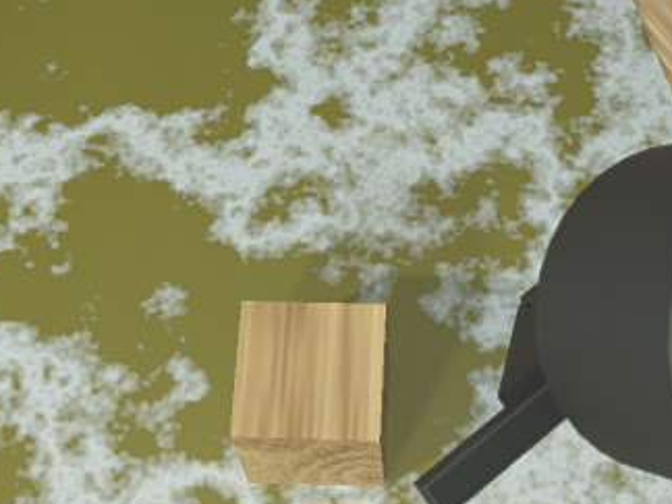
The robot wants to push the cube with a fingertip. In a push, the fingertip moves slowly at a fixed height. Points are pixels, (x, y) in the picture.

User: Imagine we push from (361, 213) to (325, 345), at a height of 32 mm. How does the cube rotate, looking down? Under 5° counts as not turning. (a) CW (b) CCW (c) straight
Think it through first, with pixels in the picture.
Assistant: In the picture, it goes mostly down.
The center of mass is at (315, 396). Projected to the push's height, it's at (312, 384).
The push's line passes through the center of mass.
Pushing down, through the center of mass, slides it with almost no turn.
Answer: c
